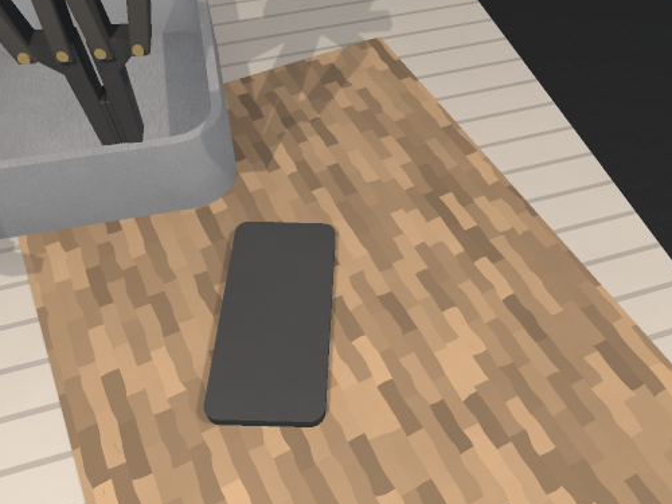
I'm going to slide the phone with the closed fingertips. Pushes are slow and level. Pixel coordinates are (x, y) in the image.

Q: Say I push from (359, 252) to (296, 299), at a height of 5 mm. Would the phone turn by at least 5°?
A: Yes
